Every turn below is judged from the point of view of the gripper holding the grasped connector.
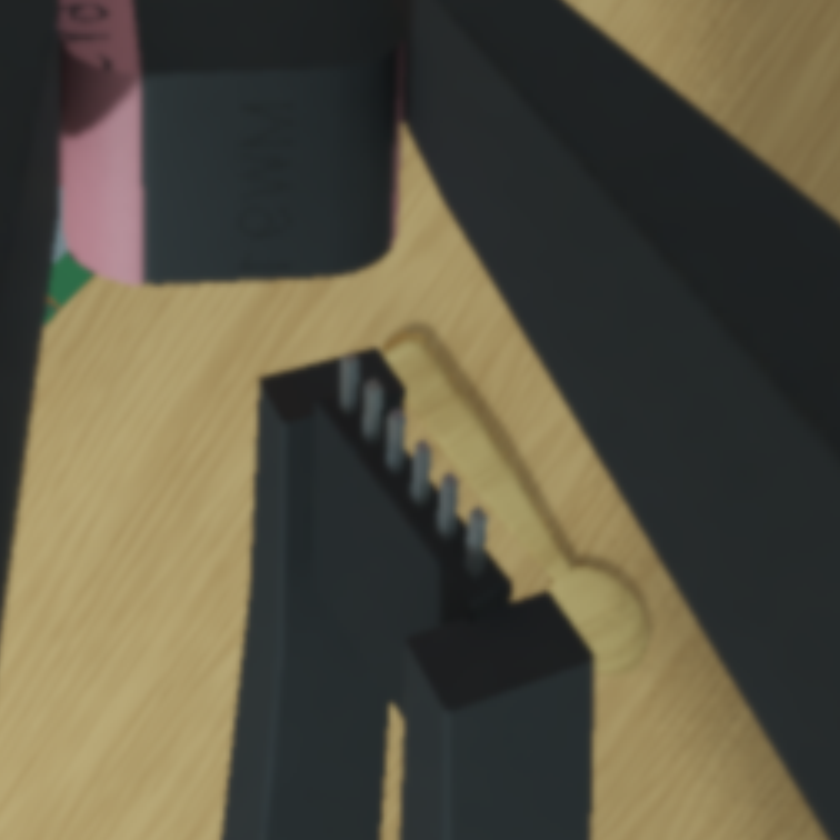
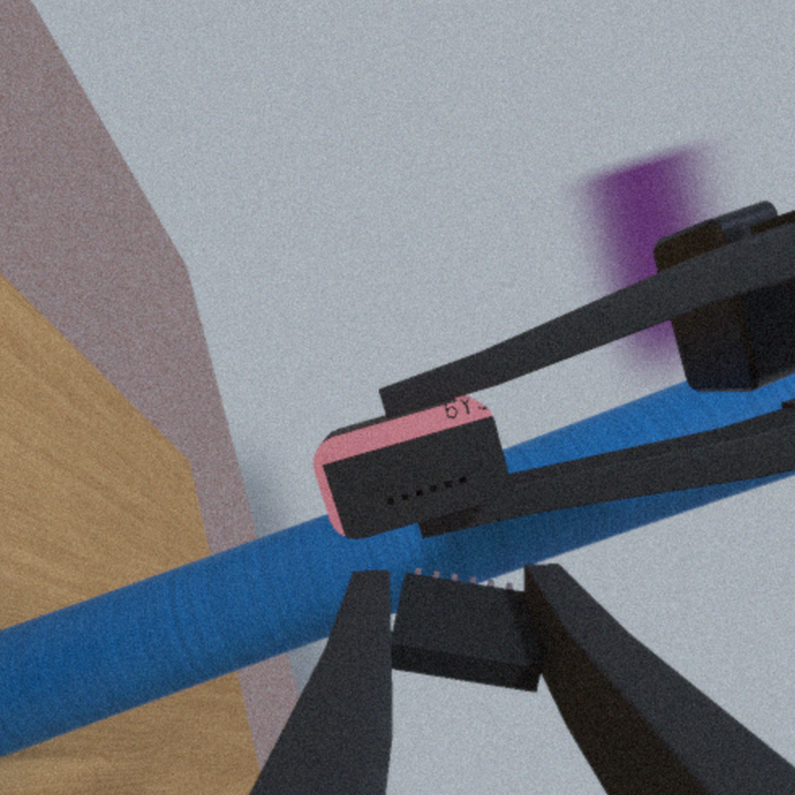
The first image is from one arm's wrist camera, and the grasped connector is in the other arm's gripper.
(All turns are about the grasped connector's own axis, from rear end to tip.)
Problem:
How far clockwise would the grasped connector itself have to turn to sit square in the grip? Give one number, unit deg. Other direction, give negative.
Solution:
-9
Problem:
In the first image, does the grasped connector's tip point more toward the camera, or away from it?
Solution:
toward
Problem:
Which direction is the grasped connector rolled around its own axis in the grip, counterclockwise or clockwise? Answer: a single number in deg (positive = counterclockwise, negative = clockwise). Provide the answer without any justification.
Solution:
-9
